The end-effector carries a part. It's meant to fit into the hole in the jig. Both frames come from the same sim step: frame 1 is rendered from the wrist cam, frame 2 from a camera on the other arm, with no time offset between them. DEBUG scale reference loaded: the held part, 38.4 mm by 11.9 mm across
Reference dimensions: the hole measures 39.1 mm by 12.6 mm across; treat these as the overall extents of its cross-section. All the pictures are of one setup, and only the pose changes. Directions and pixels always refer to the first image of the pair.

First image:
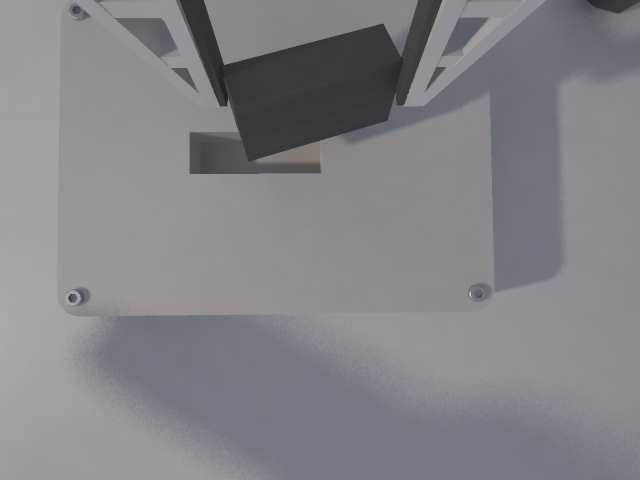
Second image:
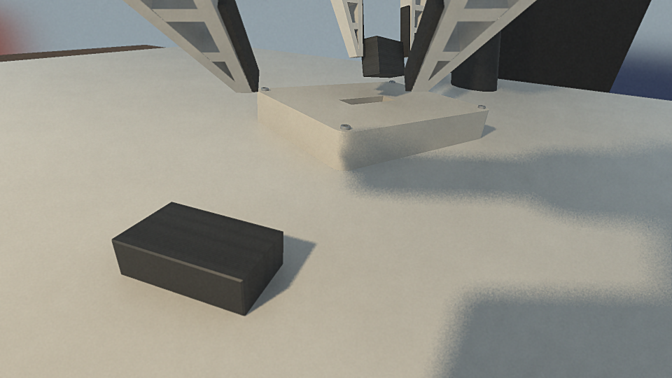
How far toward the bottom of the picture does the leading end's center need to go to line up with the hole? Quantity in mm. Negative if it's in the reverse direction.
4.8

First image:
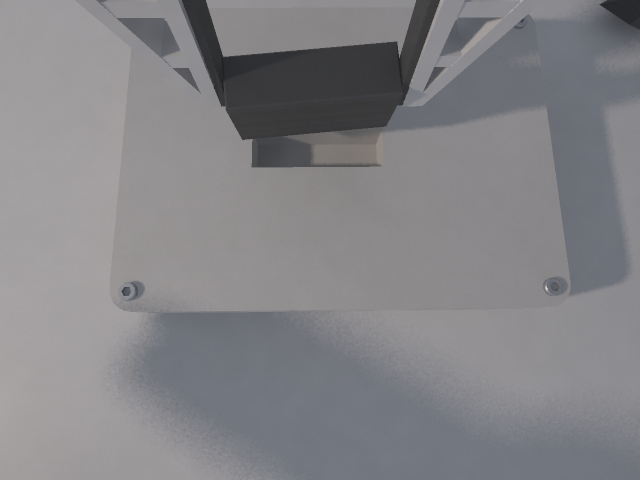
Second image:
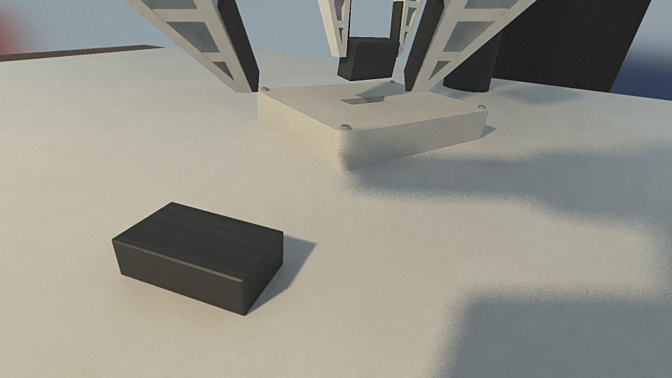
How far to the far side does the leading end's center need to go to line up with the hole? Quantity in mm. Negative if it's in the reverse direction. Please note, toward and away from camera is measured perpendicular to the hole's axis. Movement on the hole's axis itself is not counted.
-3.9

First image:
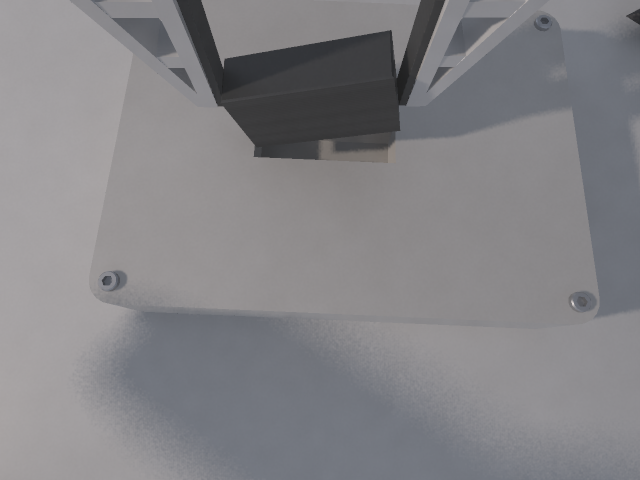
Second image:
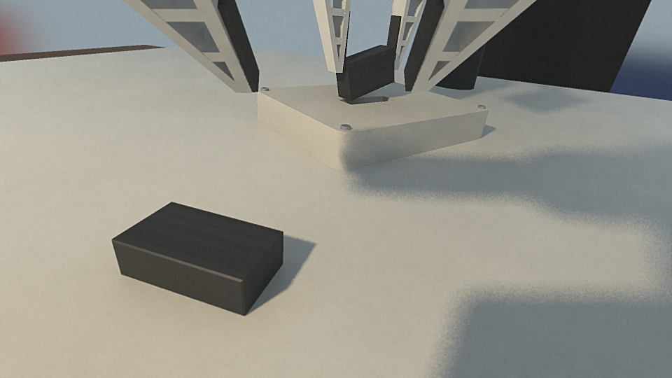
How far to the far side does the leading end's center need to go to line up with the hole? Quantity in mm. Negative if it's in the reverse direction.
-2.2

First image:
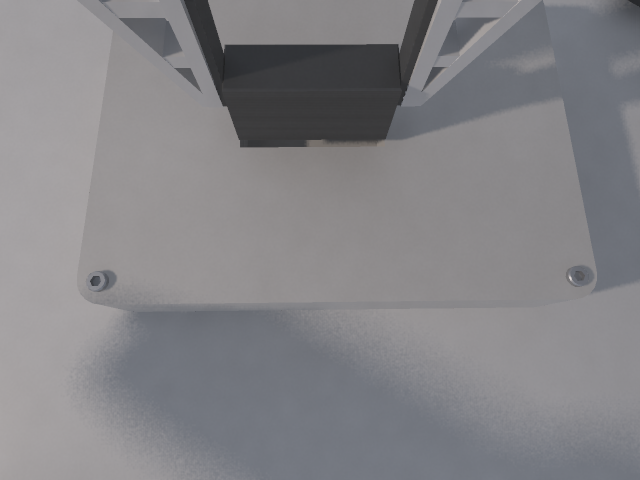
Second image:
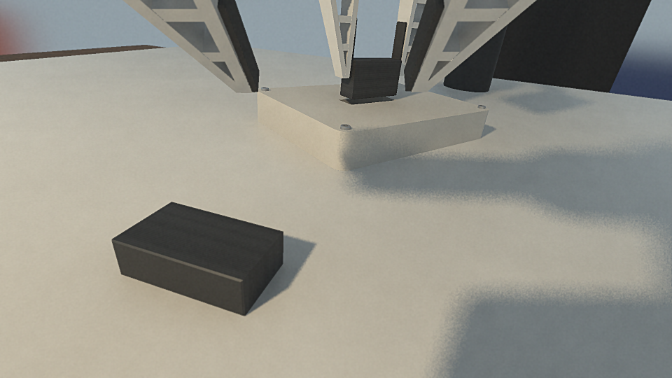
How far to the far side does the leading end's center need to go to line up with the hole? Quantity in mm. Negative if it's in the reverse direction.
0.0
